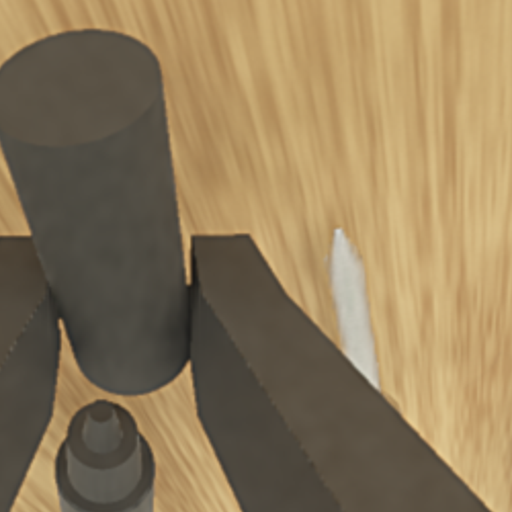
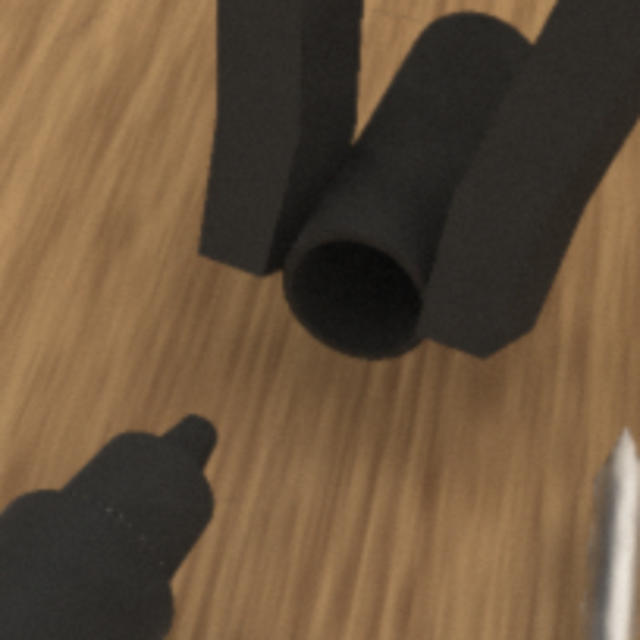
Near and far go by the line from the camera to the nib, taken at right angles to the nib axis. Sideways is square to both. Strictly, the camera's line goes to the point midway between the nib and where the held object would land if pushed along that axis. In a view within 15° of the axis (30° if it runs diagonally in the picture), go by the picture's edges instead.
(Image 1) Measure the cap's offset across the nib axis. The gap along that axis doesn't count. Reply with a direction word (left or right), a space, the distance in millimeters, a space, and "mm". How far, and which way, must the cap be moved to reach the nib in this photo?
left 6 mm
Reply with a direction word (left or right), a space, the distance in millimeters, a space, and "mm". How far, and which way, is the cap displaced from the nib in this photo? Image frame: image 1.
right 6 mm
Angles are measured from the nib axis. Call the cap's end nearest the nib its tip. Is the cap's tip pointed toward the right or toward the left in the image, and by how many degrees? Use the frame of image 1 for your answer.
Toward the right, 7°
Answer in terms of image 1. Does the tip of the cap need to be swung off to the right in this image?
No.
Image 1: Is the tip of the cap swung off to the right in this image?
Yes.
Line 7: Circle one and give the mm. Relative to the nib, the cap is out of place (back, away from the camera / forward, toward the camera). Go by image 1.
Forward, toward the camera, 2 mm
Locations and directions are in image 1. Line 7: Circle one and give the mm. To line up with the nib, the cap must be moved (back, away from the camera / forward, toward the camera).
Back, away from the camera, 2 mm
